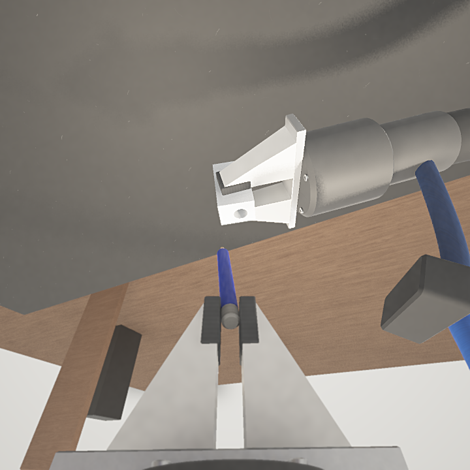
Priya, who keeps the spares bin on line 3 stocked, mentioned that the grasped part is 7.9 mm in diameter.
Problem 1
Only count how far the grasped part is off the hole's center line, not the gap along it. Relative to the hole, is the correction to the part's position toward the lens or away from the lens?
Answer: Toward the lens
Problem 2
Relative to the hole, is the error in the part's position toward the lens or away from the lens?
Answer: Away from the lens
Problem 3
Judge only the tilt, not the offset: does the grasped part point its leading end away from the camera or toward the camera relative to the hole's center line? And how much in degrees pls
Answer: 34° away
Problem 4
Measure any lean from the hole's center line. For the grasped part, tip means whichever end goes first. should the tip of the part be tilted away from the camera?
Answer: no
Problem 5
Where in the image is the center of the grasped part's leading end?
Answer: [222, 246]
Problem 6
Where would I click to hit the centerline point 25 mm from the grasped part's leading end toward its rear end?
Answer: [223, 260]
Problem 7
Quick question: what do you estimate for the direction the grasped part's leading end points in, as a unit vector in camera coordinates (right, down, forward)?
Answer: [-0.08, -0.30, 0.95]
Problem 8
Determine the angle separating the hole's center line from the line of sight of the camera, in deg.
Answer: 48
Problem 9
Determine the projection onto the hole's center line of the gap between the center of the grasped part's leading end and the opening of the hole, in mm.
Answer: 19
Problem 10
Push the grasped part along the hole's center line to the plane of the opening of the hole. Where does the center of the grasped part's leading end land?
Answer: [219, 227]
